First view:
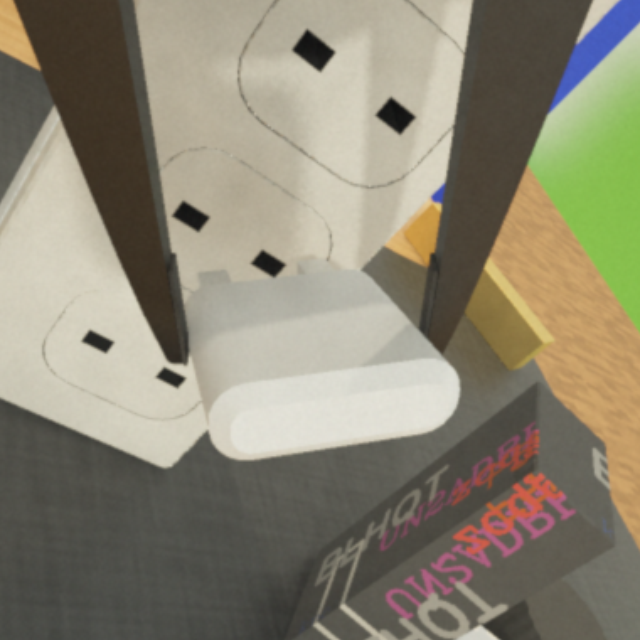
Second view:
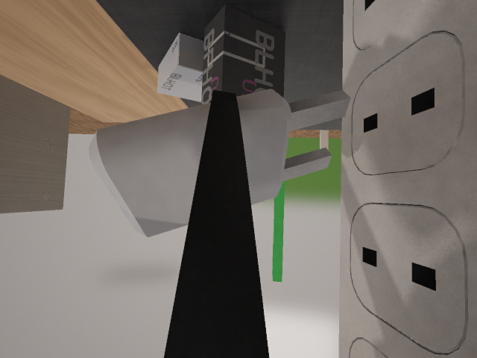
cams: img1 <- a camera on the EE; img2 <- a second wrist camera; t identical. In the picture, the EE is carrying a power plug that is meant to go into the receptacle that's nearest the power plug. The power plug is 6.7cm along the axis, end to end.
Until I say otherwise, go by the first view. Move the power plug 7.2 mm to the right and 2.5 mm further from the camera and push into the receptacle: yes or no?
No. That move goes the wrong way. Tilt the power plug's tail end 9° to the left and 16° further from the camera, pivoting on its tip. Turn it 38° clockwise, as seen from its tail end. Move the power plug 7.2 mm to the left and 2.5 mm further from the camera. Then push it straight in.
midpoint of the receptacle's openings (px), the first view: (230, 241)
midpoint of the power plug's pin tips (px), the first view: (262, 273)
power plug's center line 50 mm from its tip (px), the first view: (315, 370)
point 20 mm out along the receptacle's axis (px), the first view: (229, 291)
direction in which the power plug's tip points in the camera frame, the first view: [-0.22, -0.48, 0.85]
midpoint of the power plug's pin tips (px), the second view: (335, 132)
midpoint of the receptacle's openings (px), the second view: (393, 114)
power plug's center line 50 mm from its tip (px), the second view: (178, 176)
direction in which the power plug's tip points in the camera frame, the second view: [0.94, -0.28, 0.19]
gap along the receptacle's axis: 16.4 mm
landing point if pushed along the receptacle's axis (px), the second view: (382, 136)
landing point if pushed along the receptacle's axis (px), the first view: (261, 232)
